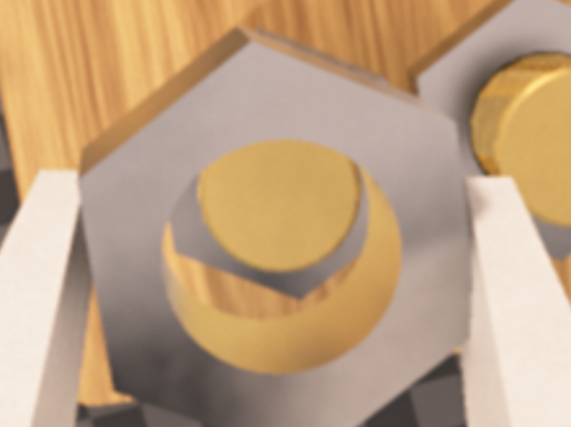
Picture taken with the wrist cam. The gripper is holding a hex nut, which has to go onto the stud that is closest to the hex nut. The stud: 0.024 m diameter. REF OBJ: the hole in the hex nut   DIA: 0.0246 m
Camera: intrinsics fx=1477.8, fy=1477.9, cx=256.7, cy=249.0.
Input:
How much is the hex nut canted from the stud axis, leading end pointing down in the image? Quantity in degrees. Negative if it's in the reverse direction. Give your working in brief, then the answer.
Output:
Leading end at (264, 217)
20 mm back along its center line: (282, 257)
If it were straight, that would be at (262, 249)
The difference has a component of 8.4 px down in the image
At about 9.65 px/mm, that's 8.4 / 9.65 = 0.9 mm
Its back end leans asin(0.9 / 20) = 3° that way, so its leading end points up in the image
=> -3
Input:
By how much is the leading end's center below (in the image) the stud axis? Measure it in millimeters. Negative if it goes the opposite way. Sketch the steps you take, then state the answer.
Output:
Leading end at (264, 217), stud at (280, 194)
Gap along the axis ≈ 41.9 mm
Pushed straight on, it lands at (266, 168)
Its miss has a component of 25.7 px up in the image
Scale that way ≈ 6.93 px/mm
Offset = 25.7 / 6.93 = 3.7 mm
=> -3.7
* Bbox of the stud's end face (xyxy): [204, 118, 355, 268]
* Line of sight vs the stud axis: 9 deg
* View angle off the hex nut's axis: 13 deg
